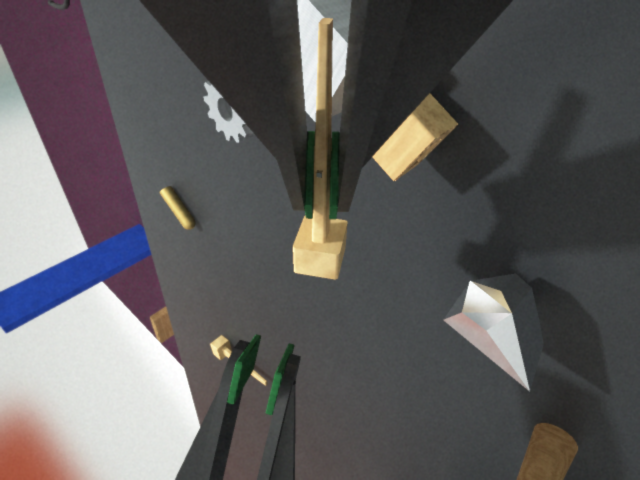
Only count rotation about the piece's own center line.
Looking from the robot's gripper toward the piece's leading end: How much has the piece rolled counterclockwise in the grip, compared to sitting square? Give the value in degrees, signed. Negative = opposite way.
-10.3
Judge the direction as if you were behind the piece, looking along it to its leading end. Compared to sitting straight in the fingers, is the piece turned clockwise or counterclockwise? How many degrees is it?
clockwise, 10.3°
